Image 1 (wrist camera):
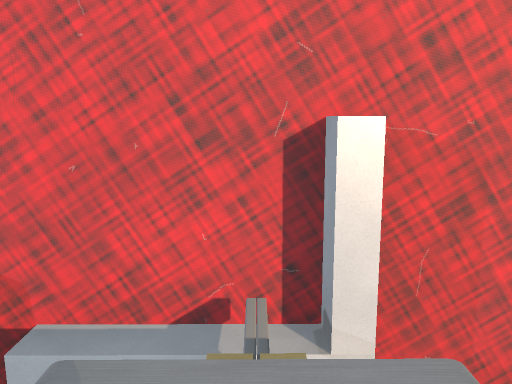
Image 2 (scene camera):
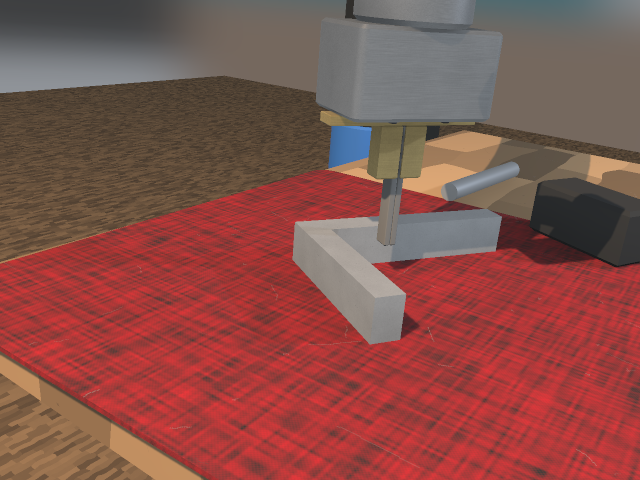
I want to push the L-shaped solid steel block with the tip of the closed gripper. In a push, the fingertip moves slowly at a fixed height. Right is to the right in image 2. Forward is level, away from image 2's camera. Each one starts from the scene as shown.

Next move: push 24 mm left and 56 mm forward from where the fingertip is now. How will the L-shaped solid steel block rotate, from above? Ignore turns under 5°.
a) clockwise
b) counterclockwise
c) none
c

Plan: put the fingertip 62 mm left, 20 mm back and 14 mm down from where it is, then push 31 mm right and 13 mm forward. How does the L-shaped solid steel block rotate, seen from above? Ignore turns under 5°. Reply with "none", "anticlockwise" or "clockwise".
none

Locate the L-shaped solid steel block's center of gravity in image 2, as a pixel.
[382, 252]

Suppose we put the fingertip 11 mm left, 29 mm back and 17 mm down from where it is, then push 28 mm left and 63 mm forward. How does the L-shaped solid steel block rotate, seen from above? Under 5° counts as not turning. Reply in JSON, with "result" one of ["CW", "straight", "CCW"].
{"result": "CW"}

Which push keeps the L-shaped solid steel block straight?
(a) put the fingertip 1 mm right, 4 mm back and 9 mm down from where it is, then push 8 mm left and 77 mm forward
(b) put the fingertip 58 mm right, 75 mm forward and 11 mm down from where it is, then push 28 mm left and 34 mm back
(a)

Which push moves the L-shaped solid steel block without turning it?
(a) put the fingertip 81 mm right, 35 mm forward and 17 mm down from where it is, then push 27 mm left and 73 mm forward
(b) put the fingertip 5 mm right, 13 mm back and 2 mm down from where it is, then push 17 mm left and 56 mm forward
(b)

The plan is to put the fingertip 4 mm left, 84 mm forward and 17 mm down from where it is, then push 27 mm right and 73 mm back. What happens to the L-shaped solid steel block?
It slides, and turns clockwise by about 20° (seen from above).

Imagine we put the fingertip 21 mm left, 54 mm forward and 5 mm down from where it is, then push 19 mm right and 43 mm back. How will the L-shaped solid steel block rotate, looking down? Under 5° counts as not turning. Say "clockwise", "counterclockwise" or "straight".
straight

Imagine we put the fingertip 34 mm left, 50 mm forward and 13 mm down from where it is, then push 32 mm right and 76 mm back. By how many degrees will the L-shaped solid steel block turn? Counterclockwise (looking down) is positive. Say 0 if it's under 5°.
28
